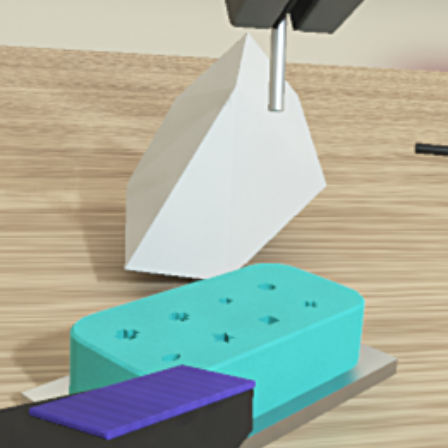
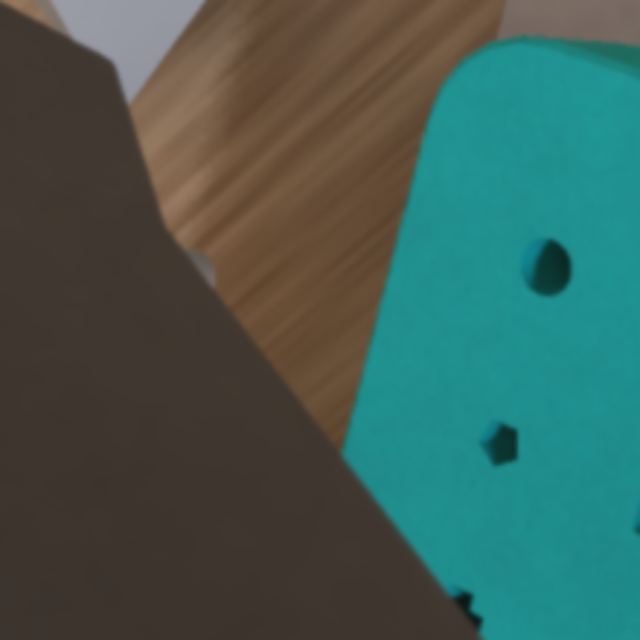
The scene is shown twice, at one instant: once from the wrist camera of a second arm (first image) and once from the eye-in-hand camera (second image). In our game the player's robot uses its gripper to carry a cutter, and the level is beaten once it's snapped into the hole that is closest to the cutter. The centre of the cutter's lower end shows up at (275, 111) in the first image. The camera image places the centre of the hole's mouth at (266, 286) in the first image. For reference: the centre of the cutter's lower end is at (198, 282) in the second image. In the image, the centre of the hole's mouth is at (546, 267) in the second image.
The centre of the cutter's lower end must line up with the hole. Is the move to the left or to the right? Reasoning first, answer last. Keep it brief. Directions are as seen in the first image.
Leading end at (275, 111), hole at (266, 286)
Gap along the axis ≈ 40.4 mm
Pushed straight in, it lands at (262, 285)
Its miss has a component of 4.1 px to the left
Scale that way ≈ 4.4 px/mm
Offset = 4.1 / 4.4 = 0.9 mm
Answer: right
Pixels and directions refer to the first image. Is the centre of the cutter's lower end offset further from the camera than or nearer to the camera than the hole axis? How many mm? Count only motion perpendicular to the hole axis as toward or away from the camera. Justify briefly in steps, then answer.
The first image: leading end at (275, 111), hole at (266, 286)
The second image: leading end at (198, 282), hole at (546, 267)
Let g be the gap along the axis, d the offset away from the first image's camera, and s the offset to the right in the first image
s ≈ -0.9 mm
In the first image it looks 37.7 mm out along the axis: 0.93 g + 0.37 d = 37.7
In the second image it looks -0.2 mm across the axis (down is positive): -0.95 d - 0.33 s = -0.2
Solving: g = 40.3 mm, d = 0.5 mm
Answer: further, 0.5 mm
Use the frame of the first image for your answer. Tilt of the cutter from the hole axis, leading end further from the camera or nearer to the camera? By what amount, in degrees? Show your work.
If it were straight, the cutter would be seen about 80° from end-on
It's seen about 94° from end-on
Its back end leans 94 - 80 = 14° further from the camera, so its leading end points nearer to the camera
Answer: nearer, 14 deg
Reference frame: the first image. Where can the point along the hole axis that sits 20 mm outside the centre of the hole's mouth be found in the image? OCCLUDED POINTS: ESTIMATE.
(273, 202)
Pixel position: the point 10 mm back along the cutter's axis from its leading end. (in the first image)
(277, 65)
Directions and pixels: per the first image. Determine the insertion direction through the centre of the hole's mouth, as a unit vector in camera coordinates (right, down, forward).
[-0.09, 0.96, 0.25]
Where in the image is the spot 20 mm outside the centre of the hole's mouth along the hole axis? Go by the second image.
(395, 274)
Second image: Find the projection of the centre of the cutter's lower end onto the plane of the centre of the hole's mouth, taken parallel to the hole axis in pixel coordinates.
(532, 265)
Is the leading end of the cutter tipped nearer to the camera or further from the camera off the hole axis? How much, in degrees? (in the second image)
Can't tell exactly from this view: probably between 26 deg nearer and 3 deg further. I'd look again from closer, or from another side.
